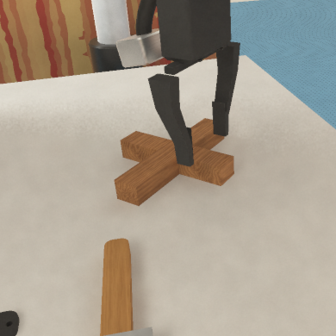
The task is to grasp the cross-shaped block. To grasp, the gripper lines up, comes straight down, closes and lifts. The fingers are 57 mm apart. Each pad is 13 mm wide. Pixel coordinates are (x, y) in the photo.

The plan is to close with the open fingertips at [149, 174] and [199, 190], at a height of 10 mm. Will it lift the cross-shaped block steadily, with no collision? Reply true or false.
false
